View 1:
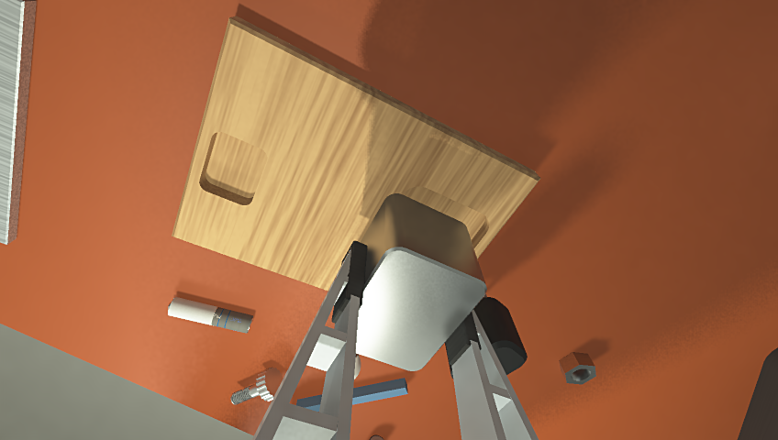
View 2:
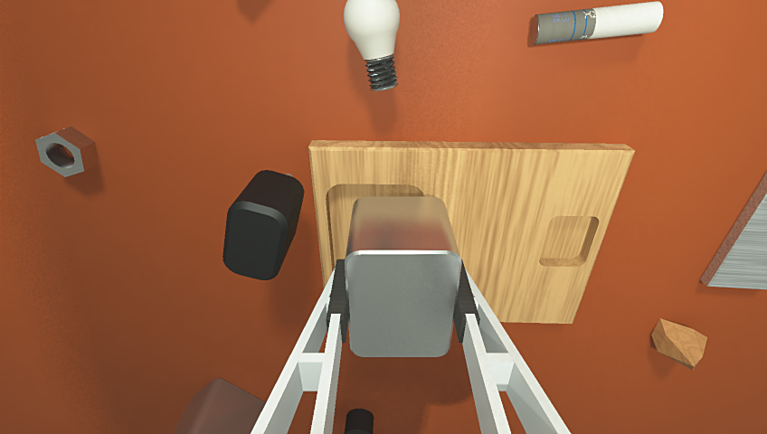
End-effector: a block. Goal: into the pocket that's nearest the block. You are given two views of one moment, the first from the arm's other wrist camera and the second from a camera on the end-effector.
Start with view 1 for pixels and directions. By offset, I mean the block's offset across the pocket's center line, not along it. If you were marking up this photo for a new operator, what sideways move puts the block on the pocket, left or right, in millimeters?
Right, 9.9 mm

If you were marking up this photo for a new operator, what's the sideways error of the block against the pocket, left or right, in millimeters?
Left, 9.9 mm

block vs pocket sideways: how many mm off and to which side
9.9 mm, left

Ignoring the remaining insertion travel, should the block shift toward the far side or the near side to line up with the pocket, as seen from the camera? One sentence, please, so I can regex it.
It should shift toward the far side.

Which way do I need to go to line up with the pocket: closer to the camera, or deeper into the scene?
Deeper into the scene.

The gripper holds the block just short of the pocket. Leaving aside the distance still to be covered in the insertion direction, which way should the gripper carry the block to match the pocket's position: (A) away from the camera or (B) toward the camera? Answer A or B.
A

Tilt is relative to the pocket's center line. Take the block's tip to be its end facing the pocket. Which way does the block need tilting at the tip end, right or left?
Left
